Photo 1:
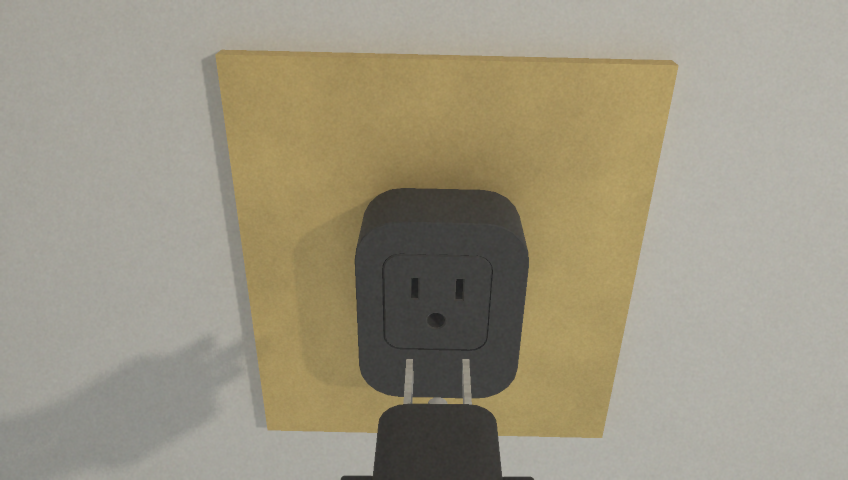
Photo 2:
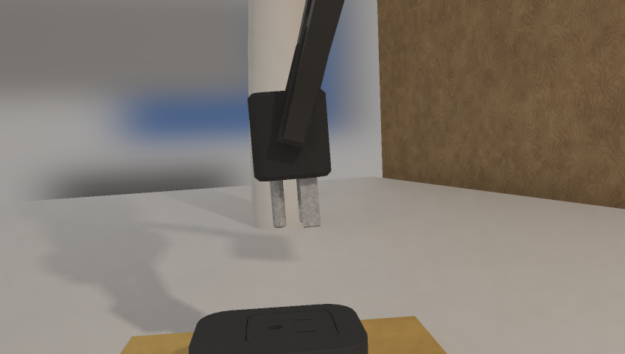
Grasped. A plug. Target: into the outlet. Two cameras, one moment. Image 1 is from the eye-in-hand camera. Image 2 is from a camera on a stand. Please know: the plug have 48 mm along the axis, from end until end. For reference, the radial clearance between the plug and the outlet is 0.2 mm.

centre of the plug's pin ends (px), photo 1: (437, 384)
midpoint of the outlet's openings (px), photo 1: (436, 304)
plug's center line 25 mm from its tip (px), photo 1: (437, 474)
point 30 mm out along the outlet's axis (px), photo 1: (436, 374)
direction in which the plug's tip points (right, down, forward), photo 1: [0.01, -0.51, 0.86]
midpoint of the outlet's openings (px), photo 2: (290, 325)
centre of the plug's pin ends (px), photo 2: (296, 225)
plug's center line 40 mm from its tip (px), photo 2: (287, 116)
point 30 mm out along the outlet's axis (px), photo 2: (287, 246)
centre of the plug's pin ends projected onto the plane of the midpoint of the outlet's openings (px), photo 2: (300, 325)
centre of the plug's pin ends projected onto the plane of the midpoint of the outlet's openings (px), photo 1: (437, 294)
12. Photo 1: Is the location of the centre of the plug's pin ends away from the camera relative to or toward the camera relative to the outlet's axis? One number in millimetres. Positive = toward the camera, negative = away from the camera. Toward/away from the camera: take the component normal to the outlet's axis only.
+3.6
